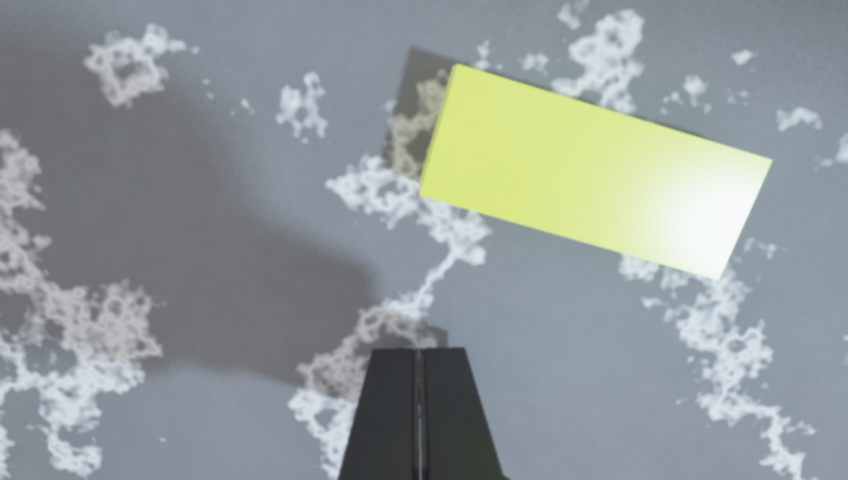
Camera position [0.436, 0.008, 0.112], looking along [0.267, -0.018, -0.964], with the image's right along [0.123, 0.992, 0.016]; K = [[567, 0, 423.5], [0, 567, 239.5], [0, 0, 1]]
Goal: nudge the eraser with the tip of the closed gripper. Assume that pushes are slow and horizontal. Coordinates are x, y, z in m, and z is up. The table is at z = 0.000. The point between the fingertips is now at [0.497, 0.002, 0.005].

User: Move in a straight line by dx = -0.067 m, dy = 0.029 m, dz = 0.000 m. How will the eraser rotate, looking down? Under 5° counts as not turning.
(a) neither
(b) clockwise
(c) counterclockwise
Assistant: b
